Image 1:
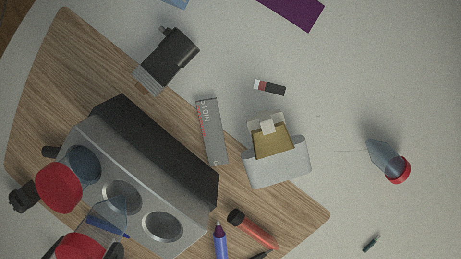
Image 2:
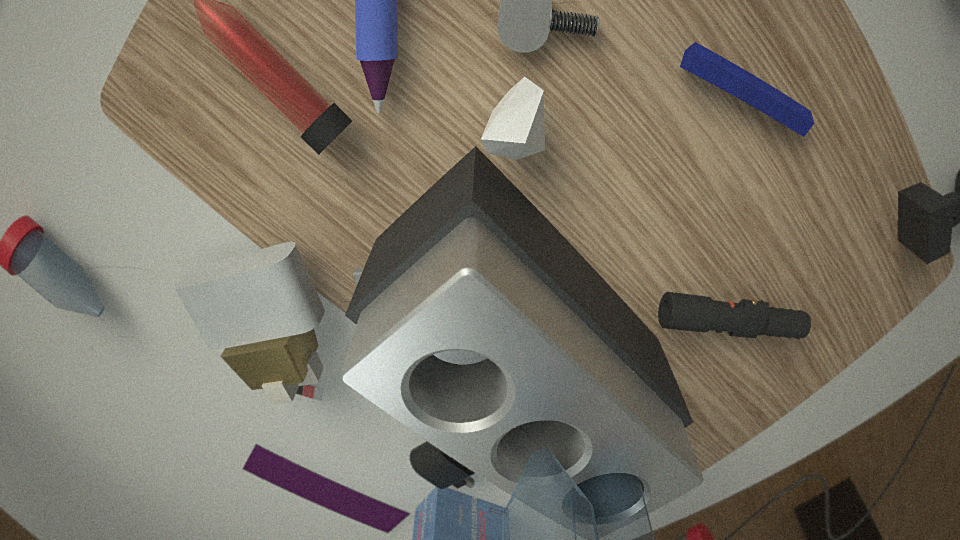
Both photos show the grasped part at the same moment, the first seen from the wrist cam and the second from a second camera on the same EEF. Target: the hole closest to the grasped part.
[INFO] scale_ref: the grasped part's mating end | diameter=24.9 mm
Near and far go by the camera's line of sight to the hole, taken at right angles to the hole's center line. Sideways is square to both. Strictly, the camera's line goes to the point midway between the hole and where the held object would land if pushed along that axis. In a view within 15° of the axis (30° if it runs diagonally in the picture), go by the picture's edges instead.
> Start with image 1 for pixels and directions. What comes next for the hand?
It's lined up and straight, so slide it straight in.
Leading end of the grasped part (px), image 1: [121, 198]
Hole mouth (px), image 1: [121, 197]
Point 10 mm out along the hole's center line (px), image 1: [116, 206]
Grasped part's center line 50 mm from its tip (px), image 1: [90, 248]
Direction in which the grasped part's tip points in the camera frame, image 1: [0.00, -0.32, 0.95]
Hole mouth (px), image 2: [541, 455]
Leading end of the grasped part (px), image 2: [541, 455]
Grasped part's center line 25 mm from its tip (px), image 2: [548, 525]
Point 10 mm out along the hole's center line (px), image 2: [544, 481]
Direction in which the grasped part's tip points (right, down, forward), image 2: [0.00, -0.49, 0.87]
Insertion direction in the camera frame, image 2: [0.00, -0.49, 0.87]
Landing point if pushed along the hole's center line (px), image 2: [541, 454]
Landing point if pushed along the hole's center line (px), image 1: [121, 198]
